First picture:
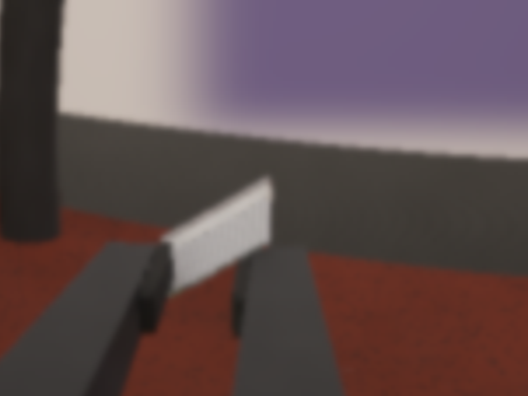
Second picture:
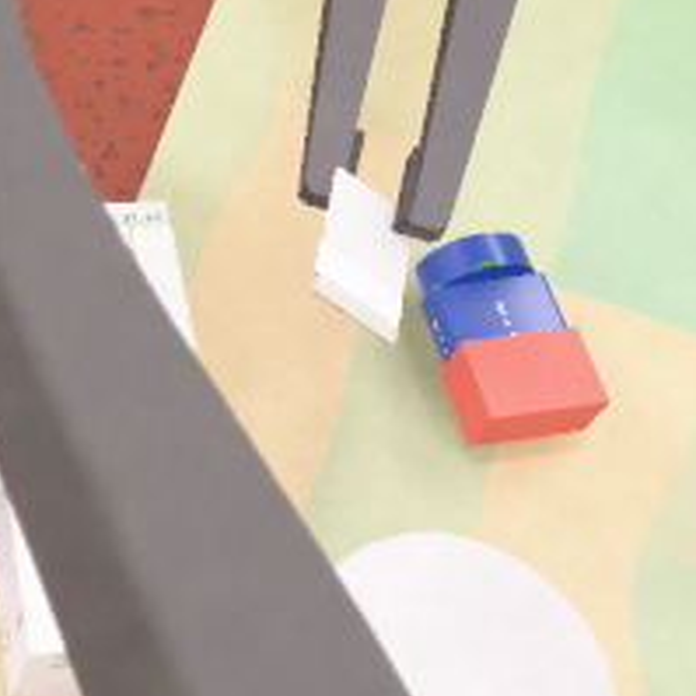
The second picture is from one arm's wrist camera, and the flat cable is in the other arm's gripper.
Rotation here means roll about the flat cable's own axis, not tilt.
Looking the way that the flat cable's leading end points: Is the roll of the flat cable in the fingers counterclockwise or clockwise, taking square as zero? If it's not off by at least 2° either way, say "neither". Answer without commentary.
Counterclockwise
